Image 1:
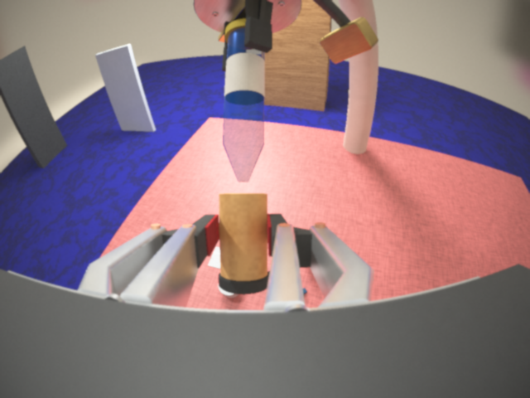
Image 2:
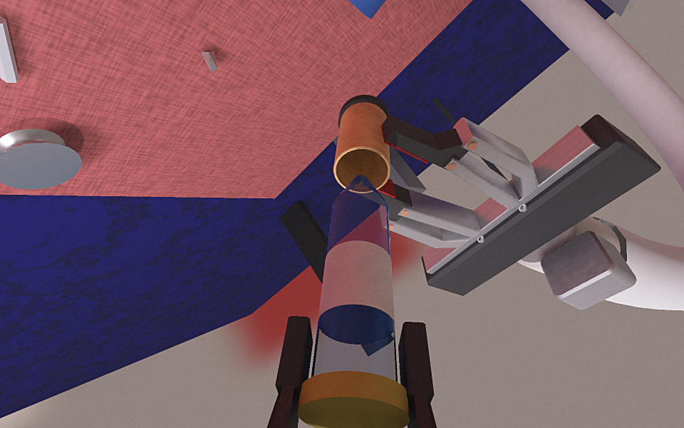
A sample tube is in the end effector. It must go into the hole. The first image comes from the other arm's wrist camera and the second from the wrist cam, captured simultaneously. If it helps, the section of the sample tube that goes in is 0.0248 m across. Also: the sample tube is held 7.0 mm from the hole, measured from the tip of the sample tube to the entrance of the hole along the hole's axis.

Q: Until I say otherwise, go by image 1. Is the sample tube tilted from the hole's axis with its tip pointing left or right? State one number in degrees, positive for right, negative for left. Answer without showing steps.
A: 0

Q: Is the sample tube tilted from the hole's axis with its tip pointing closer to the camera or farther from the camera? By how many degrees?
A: 1° farther
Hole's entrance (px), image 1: [243, 193]
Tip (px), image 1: [243, 181]
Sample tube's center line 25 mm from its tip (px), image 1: [243, 139]
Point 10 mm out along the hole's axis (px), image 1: [243, 176]
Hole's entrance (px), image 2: [361, 171]
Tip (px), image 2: [361, 179]
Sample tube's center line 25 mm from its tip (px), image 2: [359, 214]
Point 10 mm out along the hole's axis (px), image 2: [361, 183]
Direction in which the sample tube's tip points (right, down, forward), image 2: [0.06, -0.68, 0.73]
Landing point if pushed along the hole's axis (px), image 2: [361, 171]
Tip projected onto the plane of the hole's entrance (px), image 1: [243, 193]
